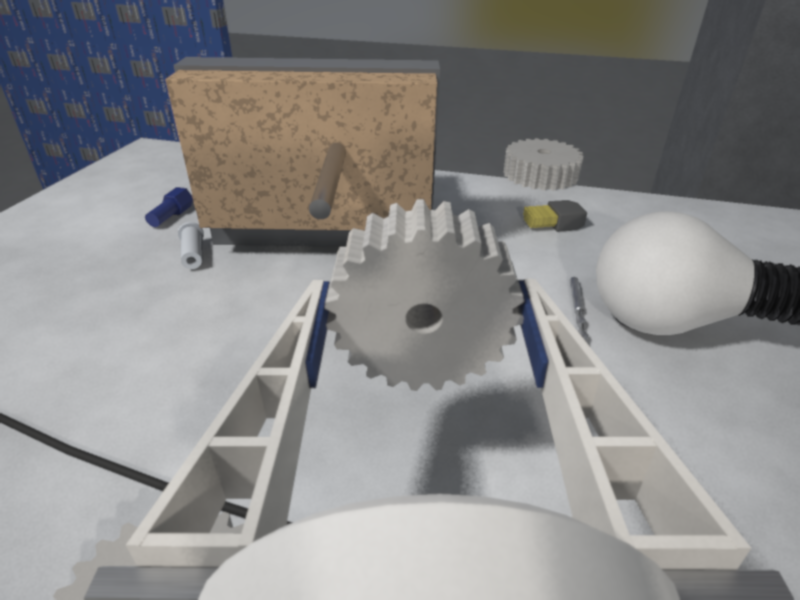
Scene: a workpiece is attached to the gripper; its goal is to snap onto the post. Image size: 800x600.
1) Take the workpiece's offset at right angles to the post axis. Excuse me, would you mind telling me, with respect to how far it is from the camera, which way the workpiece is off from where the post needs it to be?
Too near the camera
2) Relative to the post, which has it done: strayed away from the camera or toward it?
toward
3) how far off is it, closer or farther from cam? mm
closer, 10.6 mm
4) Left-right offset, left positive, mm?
-38.3 mm
